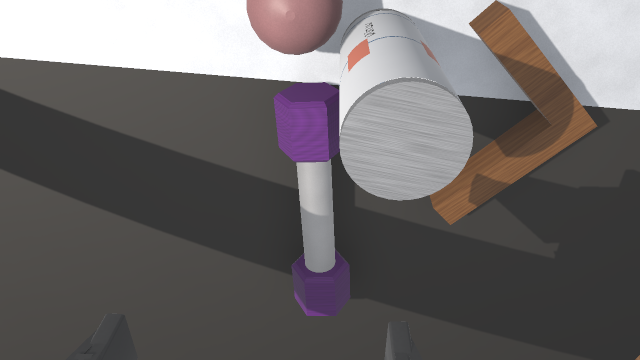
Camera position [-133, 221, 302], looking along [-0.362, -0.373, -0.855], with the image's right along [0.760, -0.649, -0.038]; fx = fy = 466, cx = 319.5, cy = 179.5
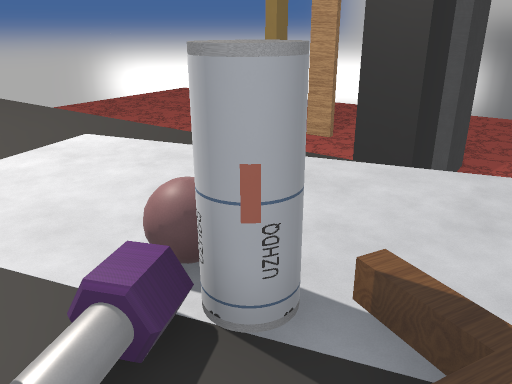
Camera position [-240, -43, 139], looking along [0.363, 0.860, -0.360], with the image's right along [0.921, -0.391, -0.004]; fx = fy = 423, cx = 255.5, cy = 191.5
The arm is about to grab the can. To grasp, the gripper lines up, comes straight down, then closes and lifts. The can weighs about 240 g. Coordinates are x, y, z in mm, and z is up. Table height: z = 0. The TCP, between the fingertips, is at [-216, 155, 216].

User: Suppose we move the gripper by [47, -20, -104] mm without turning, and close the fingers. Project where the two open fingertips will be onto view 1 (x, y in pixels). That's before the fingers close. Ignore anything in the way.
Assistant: [320, 128] and [477, 131]

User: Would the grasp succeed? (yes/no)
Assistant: yes

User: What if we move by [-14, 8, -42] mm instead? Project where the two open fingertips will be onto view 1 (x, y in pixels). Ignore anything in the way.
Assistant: [134, 246] and [329, 250]

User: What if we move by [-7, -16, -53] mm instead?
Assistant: [206, 257] and [385, 261]
